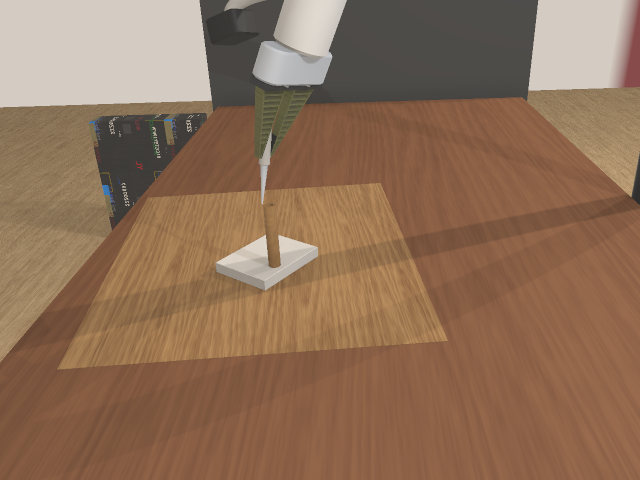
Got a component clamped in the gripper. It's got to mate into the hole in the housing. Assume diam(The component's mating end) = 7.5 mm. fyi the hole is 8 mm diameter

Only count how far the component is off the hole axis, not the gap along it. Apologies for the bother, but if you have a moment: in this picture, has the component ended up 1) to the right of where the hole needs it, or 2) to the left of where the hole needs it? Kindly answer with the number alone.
2

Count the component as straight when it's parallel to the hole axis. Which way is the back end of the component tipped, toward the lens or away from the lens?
Away from the lens

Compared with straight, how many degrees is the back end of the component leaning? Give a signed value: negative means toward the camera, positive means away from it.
+6.8°

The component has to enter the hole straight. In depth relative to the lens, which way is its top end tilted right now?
Away from the lens

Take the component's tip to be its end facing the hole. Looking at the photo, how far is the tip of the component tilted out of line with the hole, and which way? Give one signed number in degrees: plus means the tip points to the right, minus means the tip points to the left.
-8.1°
